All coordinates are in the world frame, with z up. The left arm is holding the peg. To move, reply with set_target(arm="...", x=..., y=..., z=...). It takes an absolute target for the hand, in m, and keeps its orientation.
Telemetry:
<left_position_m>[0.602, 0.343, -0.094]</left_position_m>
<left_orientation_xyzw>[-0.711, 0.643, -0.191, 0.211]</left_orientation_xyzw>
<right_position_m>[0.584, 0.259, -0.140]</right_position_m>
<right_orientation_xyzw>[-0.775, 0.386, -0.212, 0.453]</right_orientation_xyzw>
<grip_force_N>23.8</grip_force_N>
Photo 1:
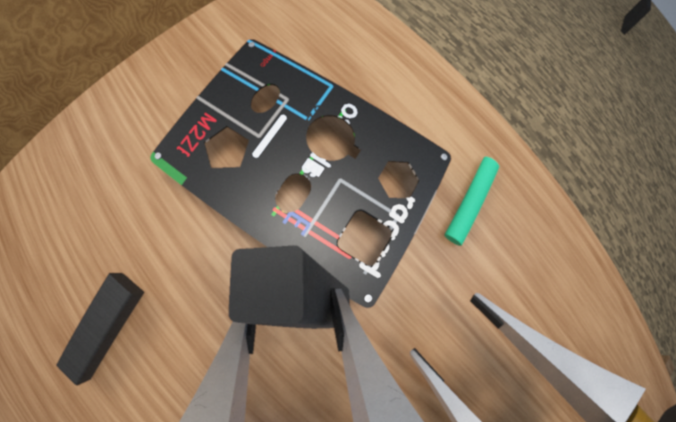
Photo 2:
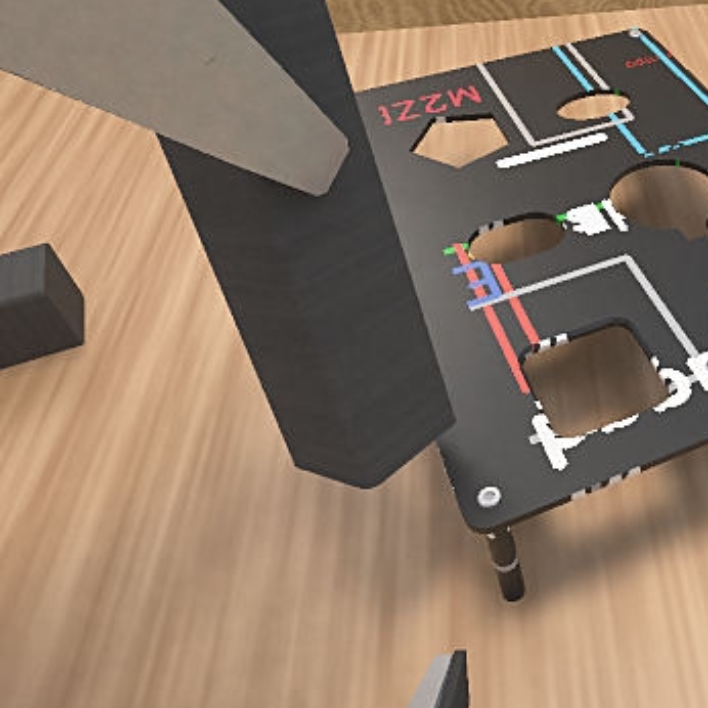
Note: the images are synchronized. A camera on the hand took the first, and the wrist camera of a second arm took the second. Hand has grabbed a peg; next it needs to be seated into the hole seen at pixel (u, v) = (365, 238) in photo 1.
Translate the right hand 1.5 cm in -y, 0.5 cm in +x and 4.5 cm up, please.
set_target(arm="right", x=0.589, y=0.244, z=-0.095)
